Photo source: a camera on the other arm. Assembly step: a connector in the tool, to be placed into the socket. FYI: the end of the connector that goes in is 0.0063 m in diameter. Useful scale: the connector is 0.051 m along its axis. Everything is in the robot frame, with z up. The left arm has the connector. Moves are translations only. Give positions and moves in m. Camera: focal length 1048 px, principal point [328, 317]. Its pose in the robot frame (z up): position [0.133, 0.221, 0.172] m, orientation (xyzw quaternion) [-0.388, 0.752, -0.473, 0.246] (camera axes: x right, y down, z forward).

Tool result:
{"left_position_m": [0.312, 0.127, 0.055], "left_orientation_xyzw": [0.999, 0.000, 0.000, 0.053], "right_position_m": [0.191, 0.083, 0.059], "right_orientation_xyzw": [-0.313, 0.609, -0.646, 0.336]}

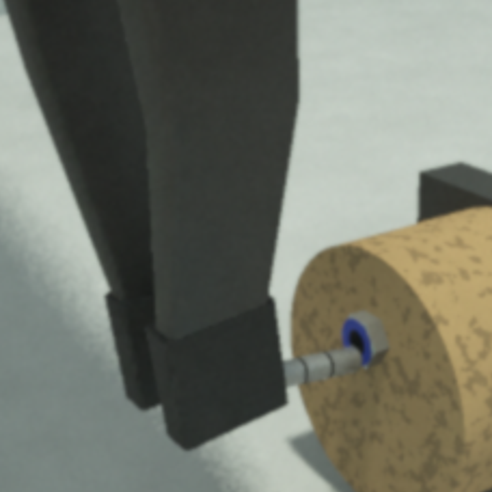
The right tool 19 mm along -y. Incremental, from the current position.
[0.000, -0.019, 0.000]
